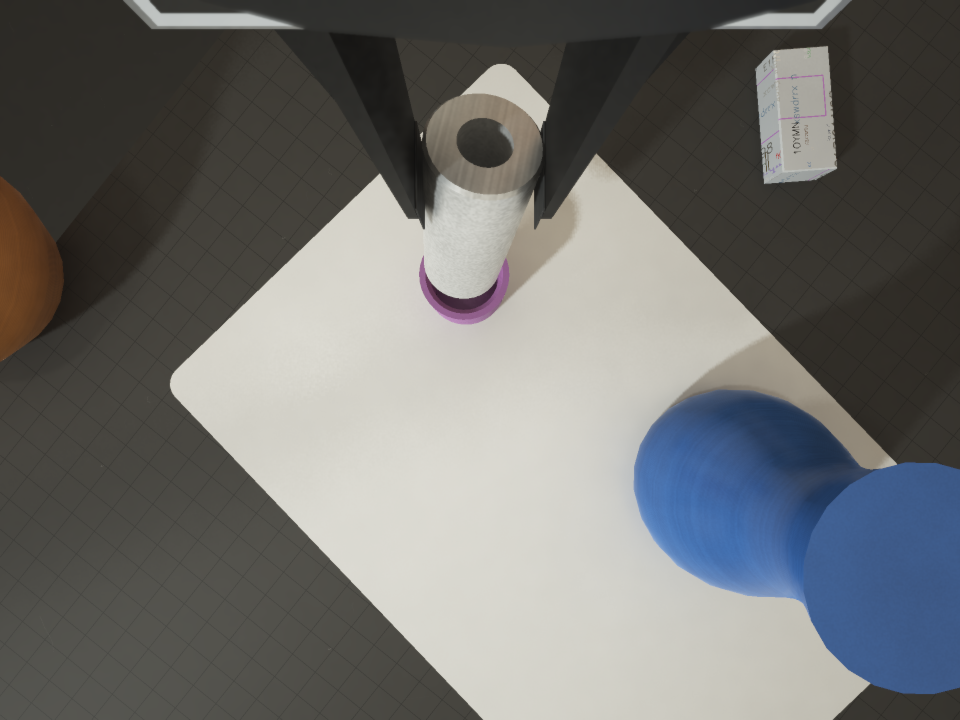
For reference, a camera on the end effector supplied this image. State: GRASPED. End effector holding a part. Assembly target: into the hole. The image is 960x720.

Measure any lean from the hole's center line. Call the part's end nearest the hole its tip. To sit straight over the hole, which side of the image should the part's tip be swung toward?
Right

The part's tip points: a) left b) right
a

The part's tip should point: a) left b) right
b

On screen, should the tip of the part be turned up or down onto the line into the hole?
up

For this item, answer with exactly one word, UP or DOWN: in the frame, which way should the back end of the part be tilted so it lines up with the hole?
DOWN
